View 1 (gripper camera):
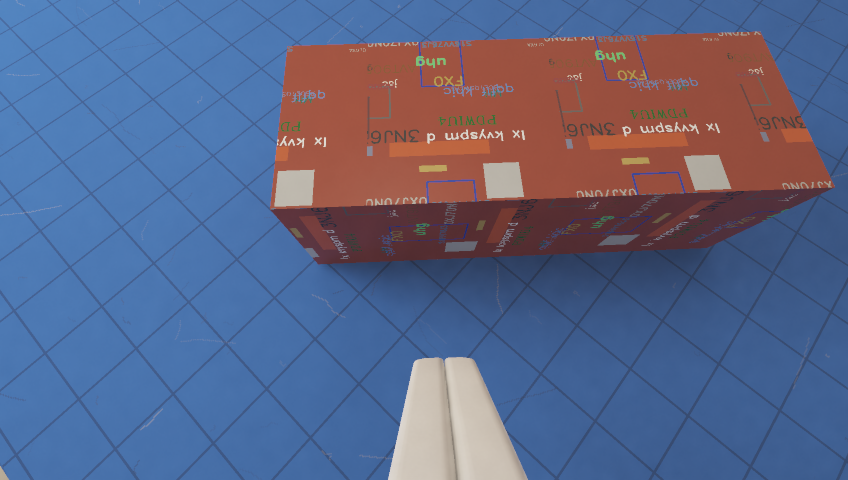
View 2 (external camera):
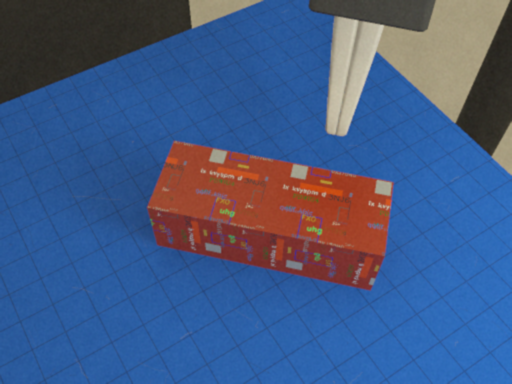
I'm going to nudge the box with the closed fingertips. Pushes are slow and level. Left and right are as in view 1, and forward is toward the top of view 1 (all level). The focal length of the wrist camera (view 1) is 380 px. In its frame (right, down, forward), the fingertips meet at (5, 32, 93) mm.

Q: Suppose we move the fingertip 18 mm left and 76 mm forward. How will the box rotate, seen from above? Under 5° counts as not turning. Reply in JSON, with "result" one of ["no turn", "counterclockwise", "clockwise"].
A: {"result": "clockwise"}

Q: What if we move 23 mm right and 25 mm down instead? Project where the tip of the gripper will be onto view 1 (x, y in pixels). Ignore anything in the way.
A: (516, 373)

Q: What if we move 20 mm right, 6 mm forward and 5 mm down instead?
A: (517, 346)

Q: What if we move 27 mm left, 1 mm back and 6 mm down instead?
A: (339, 376)

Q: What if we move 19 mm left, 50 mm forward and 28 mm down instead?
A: (384, 225)

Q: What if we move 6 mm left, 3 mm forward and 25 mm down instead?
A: (421, 361)
